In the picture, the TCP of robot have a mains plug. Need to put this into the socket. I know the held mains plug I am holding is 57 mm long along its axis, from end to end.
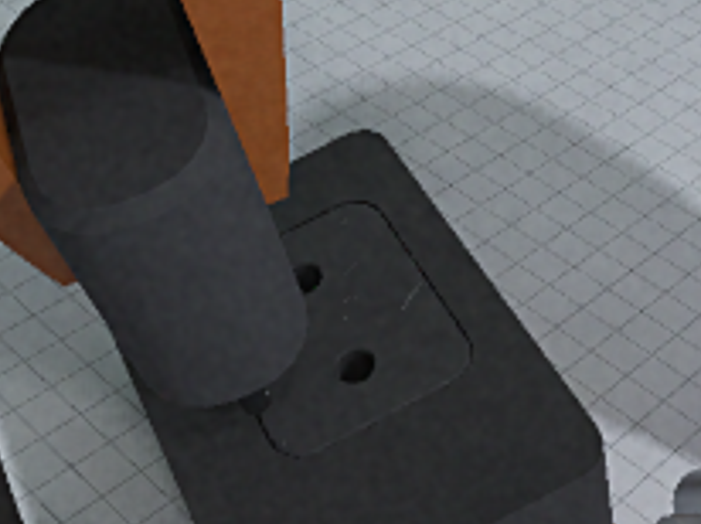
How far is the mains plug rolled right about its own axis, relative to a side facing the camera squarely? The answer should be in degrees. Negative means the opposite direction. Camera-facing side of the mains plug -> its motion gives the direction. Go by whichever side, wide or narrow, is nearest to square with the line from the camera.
-7
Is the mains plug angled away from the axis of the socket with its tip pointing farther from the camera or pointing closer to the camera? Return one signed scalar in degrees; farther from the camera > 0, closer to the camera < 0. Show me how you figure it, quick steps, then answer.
If it were straight, the mains plug would be seen about 39° from end-on
It's seen about 35° from end-on
Its tail end leans 39 - 35 = 4° closer to the camera, so its tip points farther from the camera
Answer: 4
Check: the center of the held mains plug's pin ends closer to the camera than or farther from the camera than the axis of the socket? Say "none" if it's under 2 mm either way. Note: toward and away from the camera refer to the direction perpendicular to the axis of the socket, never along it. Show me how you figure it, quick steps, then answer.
Tip at x=238, y=350, socket at x=327, y=320
Gap along the axis ≈ 3.1 mm
Pushed straight in, it lands at x=244, y=362
Its miss has a component of 3.8 px closer to the camera
Scale that way ≈ 5.32 px/mm
Offset = 3.8 / 5.32 = 0.7 mm
Answer: none
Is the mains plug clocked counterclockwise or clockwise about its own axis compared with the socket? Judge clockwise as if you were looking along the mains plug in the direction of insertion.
Clockwise
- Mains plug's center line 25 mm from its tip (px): x=187, y=252
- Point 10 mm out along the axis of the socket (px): x=311, y=279
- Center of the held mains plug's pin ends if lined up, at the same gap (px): x=322, y=307
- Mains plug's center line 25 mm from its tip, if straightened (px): x=183, y=243
